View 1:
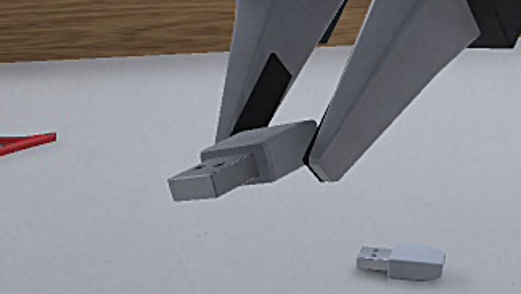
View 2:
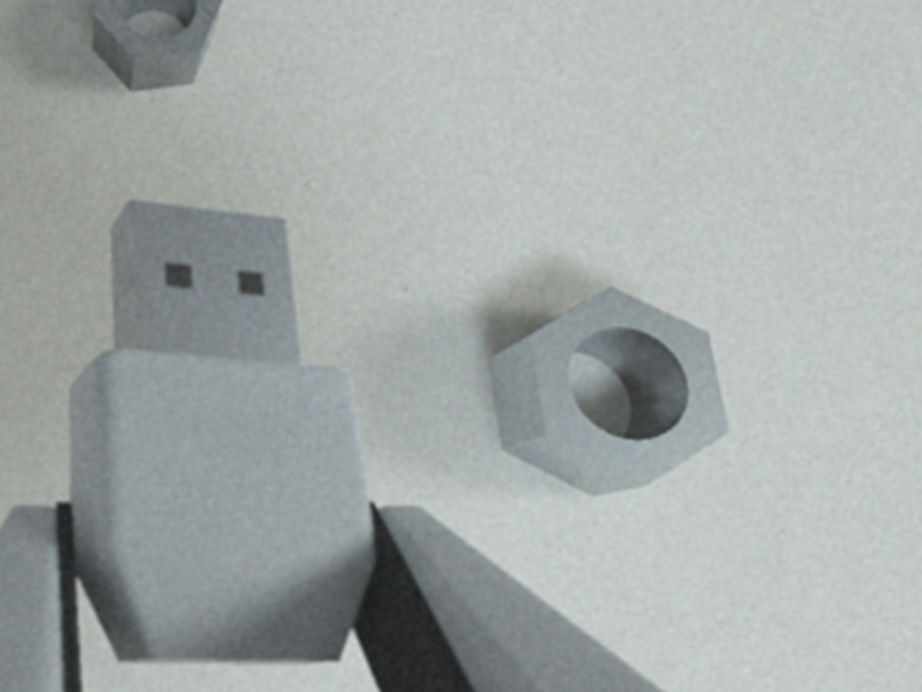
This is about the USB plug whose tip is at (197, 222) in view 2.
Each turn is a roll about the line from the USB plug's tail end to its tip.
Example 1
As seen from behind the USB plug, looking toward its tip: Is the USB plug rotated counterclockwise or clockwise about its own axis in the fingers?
clockwise
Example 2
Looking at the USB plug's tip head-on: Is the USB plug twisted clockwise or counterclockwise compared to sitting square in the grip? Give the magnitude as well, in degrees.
counterclockwise, 13 degrees
